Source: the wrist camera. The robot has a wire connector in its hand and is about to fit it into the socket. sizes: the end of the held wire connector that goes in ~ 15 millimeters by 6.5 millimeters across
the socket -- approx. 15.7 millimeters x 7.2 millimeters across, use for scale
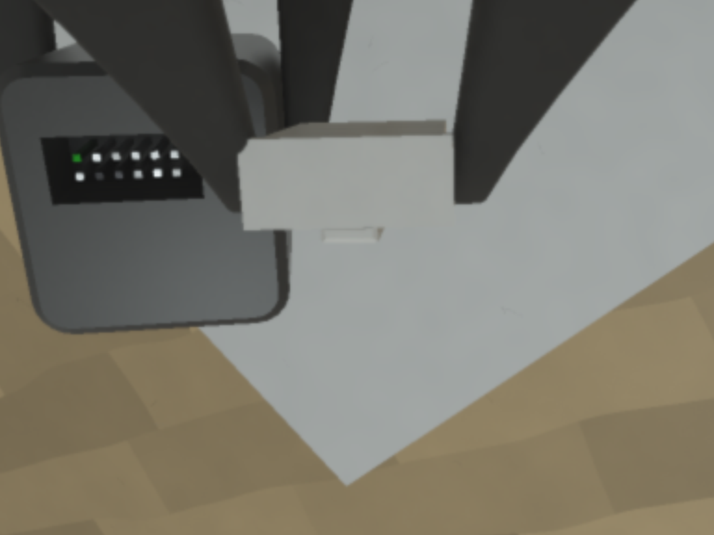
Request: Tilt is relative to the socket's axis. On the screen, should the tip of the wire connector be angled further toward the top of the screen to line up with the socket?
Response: Yes
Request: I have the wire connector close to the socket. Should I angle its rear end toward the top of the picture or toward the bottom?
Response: Bottom
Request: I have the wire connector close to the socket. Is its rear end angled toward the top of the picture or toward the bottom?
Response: Top
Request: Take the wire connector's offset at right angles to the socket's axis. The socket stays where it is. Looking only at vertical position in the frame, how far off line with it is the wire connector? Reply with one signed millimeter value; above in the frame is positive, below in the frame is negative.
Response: +1.5 mm
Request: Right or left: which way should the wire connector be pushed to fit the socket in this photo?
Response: It should be pushed to the left.
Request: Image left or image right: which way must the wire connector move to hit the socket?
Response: Image left
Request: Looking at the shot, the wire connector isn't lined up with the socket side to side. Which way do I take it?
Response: Left
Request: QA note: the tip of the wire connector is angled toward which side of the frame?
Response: Right
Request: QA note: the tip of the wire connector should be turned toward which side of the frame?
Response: Left
